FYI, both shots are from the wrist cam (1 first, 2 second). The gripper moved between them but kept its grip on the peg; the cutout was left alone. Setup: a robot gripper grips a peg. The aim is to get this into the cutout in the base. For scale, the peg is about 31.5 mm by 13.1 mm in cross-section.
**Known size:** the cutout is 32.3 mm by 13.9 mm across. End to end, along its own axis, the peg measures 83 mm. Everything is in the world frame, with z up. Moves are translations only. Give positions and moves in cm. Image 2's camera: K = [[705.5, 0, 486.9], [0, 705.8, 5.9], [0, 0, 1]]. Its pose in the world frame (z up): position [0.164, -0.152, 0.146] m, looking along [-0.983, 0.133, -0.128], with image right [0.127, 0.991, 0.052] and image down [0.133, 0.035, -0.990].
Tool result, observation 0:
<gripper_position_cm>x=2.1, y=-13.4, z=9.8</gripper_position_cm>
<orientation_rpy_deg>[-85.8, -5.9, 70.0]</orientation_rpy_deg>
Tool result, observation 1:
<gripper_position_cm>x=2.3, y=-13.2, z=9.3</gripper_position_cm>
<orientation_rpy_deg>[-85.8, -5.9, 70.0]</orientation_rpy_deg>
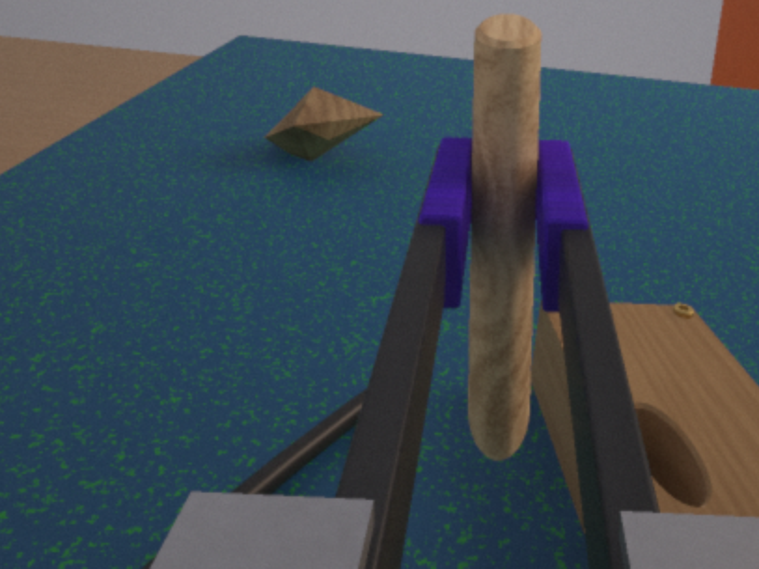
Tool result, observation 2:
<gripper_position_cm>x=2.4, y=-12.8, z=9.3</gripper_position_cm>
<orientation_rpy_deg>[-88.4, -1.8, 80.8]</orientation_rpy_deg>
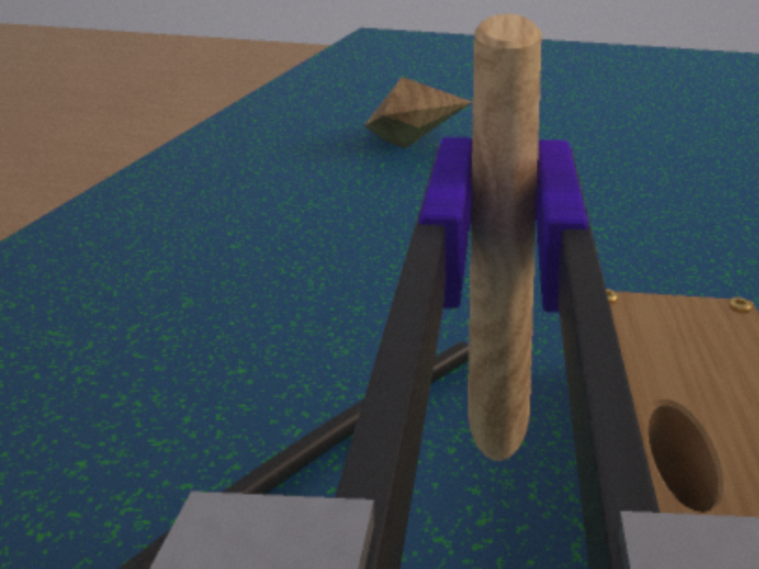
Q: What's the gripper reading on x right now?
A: 2.4

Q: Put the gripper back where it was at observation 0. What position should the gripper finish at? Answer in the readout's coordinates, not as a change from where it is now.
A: x=2.1, y=-13.4, z=9.8

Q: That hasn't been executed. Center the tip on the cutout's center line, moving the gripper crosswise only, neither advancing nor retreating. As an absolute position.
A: x=2.1, y=-8.4, z=9.3
